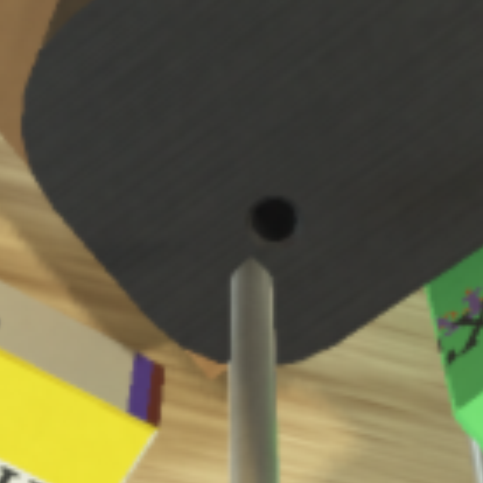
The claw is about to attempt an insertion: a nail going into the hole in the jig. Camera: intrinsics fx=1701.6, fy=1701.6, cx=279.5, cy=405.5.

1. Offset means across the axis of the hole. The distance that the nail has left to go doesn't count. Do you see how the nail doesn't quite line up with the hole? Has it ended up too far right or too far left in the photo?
It's ended up too far left.
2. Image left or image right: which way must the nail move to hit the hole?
Image right
